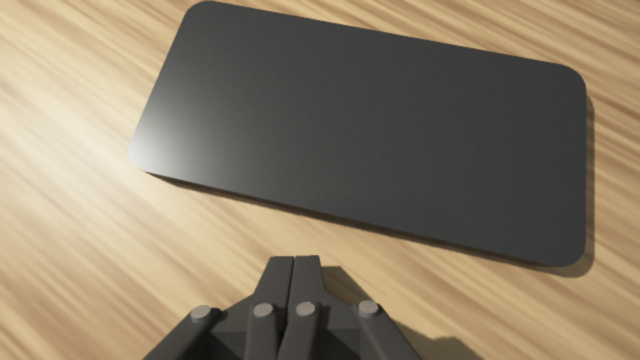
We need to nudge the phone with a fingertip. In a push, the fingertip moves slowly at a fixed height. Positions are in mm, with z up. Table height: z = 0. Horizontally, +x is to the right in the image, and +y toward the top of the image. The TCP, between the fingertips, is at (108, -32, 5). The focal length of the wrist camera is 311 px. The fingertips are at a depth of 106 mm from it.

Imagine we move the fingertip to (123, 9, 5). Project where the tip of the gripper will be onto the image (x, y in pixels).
(339, 158)

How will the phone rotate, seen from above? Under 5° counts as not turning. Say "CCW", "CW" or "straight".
straight

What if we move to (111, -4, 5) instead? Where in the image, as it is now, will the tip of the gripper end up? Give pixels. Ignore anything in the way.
(305, 192)
